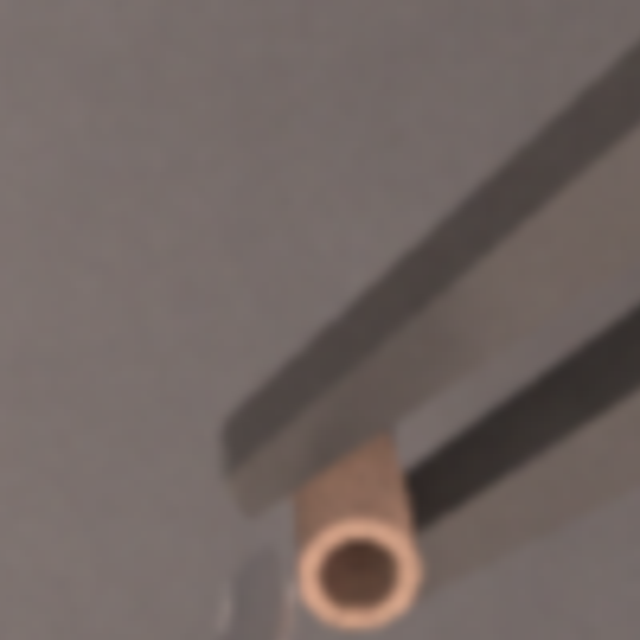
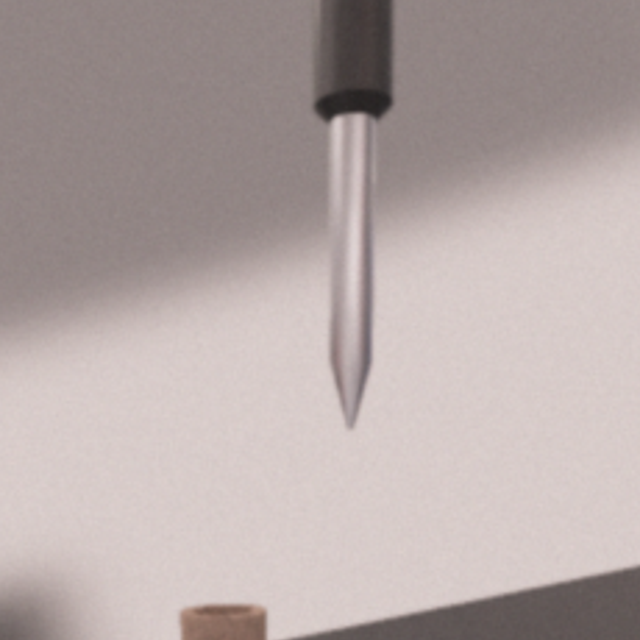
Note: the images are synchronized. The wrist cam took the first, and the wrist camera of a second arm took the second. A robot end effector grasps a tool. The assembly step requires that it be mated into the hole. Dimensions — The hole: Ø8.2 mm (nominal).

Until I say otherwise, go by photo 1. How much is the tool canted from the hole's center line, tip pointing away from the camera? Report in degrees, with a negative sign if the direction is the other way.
-1.5
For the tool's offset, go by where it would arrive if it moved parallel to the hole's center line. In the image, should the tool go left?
No
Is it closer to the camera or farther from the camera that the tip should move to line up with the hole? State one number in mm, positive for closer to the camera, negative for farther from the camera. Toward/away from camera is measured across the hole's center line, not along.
-15
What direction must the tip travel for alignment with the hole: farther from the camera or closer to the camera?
Farther
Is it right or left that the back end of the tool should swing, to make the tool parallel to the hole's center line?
Right
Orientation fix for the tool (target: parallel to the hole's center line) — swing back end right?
Yes
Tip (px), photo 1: x=268, y=546
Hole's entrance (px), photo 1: x=359, y=575
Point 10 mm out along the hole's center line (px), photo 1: x=365, y=621
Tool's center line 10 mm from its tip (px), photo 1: x=259, y=601
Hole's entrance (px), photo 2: x=223, y=610
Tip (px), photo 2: x=350, y=429
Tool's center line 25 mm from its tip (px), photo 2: x=351, y=228
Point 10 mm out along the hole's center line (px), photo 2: x=221, y=535
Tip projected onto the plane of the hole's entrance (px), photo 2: x=351, y=606
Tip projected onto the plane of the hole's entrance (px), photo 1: x=261, y=443
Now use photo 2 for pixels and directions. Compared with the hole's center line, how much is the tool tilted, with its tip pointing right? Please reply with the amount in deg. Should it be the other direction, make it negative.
-1.0
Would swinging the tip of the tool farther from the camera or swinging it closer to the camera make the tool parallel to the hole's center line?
Farther
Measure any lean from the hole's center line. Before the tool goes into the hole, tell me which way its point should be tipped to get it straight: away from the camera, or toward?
Away
